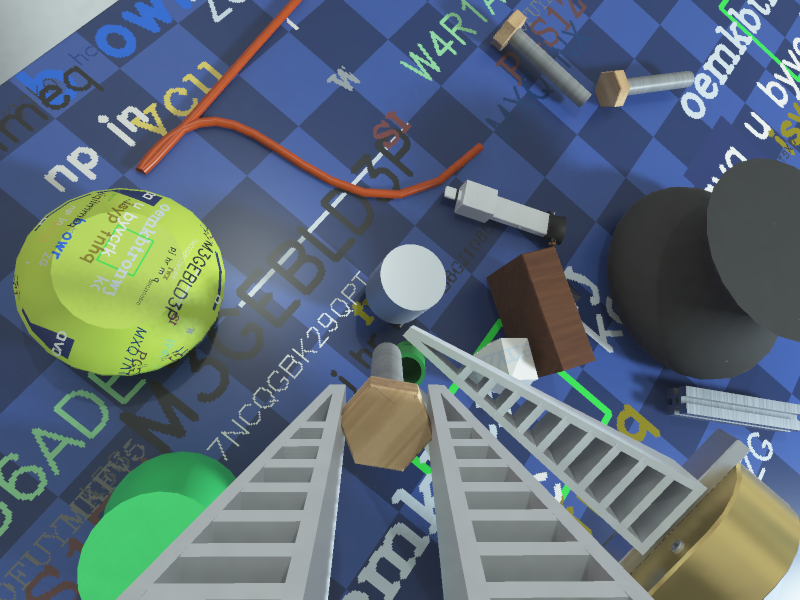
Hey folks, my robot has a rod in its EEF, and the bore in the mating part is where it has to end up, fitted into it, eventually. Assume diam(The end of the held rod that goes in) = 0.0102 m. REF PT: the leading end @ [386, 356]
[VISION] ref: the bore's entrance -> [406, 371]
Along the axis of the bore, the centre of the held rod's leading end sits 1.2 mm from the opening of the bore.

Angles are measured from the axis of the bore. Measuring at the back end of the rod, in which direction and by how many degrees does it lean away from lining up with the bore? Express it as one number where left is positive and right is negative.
-3°

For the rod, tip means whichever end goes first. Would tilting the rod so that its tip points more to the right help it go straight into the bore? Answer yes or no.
yes

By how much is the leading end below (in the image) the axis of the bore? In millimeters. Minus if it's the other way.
-5.7

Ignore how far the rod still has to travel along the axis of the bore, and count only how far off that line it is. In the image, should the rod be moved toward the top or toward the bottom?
Bottom

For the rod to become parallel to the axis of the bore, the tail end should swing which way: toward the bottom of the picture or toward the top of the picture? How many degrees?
5° up

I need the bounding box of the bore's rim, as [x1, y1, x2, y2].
[392, 357, 421, 385]

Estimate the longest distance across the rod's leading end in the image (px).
29

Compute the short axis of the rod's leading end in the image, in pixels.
28

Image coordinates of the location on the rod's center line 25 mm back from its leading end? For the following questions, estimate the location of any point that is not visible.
[386, 377]

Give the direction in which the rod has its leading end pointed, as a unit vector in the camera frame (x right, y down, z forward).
[-0.02, -0.18, 0.98]

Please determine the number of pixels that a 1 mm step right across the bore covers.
2.8

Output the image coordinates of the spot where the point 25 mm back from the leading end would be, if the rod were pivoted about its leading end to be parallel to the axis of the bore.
[382, 371]

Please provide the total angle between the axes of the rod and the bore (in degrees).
6
